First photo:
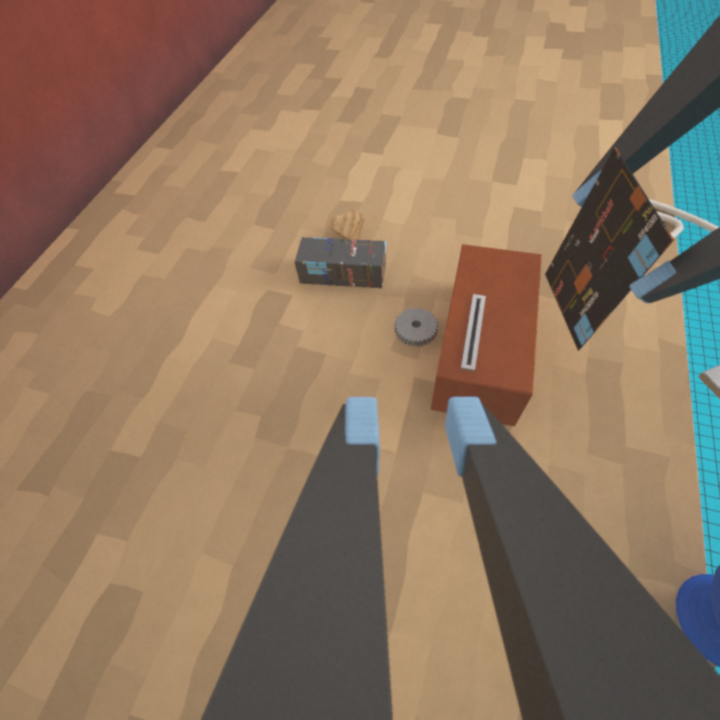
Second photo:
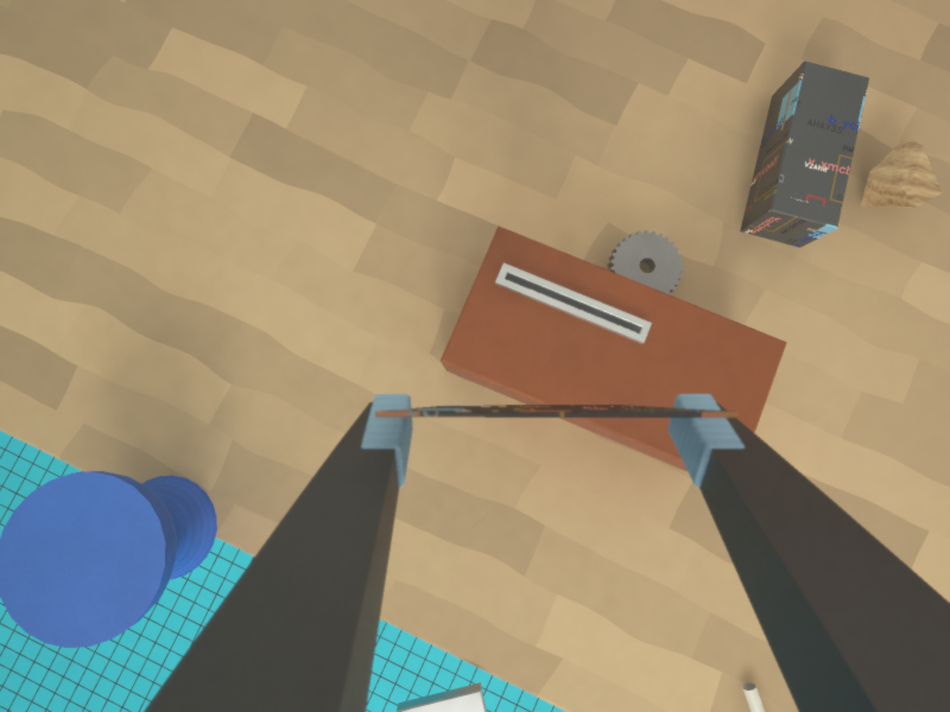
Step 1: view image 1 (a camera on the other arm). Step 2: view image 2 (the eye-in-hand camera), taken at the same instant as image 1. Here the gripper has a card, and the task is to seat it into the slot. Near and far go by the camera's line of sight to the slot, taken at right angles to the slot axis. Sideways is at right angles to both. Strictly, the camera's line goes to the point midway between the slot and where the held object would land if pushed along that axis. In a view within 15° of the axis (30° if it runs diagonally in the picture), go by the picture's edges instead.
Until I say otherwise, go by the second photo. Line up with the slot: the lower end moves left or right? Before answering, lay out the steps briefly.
Lower end at [535, 406], slot at [573, 302]
Gap along the axis ≈ 33.2 mm
Pushed straight in, it lands at [525, 407]
Its miss has a component of 49.4 px left
Scale that way ≈ 2.62 px/mm
Offset = 49.4 / 2.62 = 18.9 mm
=> Right
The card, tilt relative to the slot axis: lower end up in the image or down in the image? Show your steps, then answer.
Lower end at [535, 406]
50 mm back along its center line: [542, 409]
If it were straight, that would be at [562, 402]
The difference has a component of 7.0 px down in the image
At about 4.6 px/mm, that's 7.0 / 4.6 = 1.5 mm
Its rear end leans asin(1.5 / 50) = 2° that way, so its lower end points up in the image
=> Up
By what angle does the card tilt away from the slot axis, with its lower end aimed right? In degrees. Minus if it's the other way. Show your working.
Lower end at [535, 406]
50 mm back along its center line: [542, 409]
If it were straight, that would be at [562, 402]
The difference has a component of 20.0 px left
At about 4.58 px/mm, that's 20.0 / 4.58 = 4.4 mm
Its rear end leans asin(4.4 / 50) = 5° that way, so its lower end points right
=> +5
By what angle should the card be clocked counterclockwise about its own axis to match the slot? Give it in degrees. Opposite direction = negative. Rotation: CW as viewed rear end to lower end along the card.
-23
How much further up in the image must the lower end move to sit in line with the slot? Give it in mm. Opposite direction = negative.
+40.4
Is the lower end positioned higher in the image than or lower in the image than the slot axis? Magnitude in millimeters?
Lower, 40.4 mm
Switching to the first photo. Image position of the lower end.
[561, 310]
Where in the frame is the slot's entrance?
[474, 329]
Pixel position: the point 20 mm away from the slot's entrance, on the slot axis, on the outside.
[479, 310]
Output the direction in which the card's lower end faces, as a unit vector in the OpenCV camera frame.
[0.03, 0.46, 0.89]
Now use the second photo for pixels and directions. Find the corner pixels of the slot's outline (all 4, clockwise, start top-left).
[507, 271], [642, 326], [639, 333], [504, 278]
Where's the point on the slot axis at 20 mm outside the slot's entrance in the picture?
[583, 290]
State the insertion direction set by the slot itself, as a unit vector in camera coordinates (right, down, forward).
[0.00, 0.11, 0.99]
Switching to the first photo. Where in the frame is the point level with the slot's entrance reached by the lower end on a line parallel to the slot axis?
[544, 343]
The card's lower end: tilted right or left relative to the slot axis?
Left
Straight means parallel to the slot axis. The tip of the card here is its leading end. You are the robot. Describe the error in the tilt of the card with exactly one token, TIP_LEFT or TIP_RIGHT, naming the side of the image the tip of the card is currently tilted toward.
TIP_LEFT
